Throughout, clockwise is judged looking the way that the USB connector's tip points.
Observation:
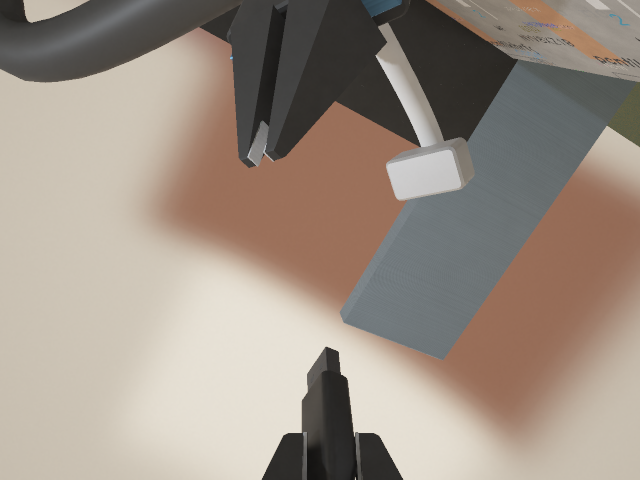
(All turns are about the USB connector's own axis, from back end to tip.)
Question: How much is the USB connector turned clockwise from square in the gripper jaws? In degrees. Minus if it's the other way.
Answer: 29
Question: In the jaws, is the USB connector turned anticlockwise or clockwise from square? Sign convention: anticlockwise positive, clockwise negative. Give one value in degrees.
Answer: -29
